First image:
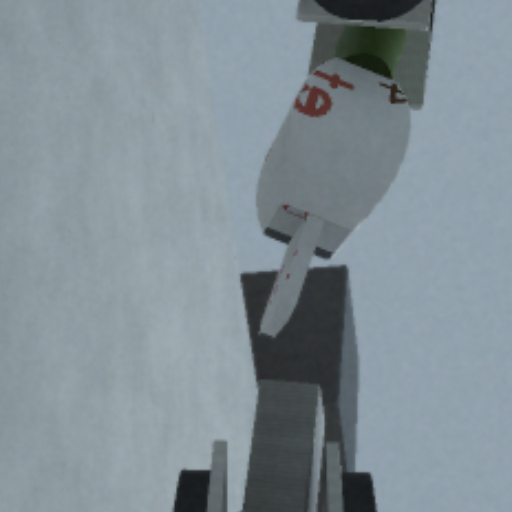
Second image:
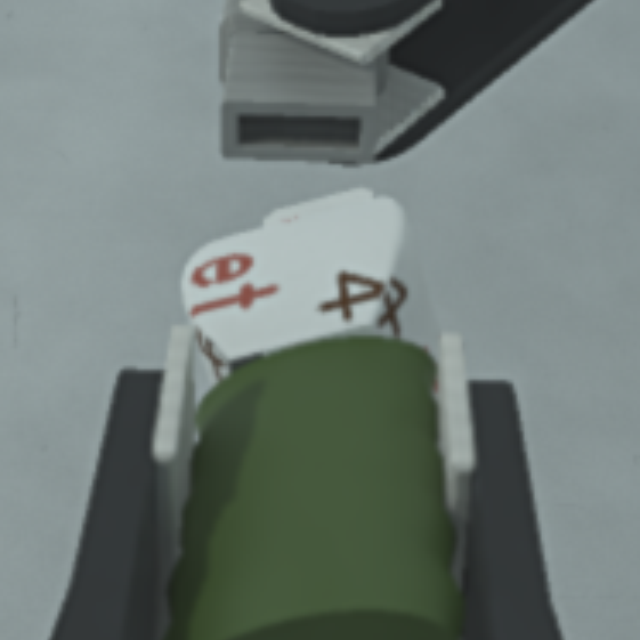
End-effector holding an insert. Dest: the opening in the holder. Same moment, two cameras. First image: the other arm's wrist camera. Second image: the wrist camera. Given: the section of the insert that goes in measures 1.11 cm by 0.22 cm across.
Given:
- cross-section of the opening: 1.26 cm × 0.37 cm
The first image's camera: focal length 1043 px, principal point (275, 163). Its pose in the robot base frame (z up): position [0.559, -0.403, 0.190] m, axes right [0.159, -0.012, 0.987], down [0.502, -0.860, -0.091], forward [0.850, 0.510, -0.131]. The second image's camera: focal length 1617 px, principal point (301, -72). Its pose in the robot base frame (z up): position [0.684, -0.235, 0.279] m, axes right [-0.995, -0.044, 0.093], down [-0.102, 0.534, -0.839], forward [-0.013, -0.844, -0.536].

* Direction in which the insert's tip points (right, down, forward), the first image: [-0.31, 0.84, -0.45]
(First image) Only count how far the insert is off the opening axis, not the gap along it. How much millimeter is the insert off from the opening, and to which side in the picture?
3.6 mm to the left
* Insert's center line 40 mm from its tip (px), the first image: (362, 68)
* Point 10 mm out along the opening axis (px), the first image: (302, 324)
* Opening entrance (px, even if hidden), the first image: (293, 402)
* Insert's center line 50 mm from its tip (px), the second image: (312, 497)
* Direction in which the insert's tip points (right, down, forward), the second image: [0.02, -0.23, 0.97]
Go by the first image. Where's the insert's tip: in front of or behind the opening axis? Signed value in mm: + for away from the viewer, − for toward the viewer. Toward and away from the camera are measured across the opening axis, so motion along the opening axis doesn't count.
-2.2
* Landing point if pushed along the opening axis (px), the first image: (264, 393)
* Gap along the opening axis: 8.2 mm
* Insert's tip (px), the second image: (321, 206)
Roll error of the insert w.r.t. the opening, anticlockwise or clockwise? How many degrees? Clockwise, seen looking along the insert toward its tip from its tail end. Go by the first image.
Anticlockwise, 18°
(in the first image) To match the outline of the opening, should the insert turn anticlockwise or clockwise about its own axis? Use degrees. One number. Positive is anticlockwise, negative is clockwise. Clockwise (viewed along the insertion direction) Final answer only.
-18
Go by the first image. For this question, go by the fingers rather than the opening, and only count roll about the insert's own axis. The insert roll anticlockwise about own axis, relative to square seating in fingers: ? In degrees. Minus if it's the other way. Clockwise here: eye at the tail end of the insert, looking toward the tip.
18
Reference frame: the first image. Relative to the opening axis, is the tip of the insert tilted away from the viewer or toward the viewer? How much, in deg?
Away, 2°
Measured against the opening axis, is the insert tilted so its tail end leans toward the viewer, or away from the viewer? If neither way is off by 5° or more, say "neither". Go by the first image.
neither
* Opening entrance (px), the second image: (298, 132)
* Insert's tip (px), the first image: (272, 328)
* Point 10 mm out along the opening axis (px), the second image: (295, 187)
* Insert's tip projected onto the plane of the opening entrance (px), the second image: (322, 161)
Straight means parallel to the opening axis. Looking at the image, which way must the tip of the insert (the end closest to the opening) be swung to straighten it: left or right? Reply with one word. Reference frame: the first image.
right
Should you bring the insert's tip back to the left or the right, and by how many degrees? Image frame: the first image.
The right, 11°
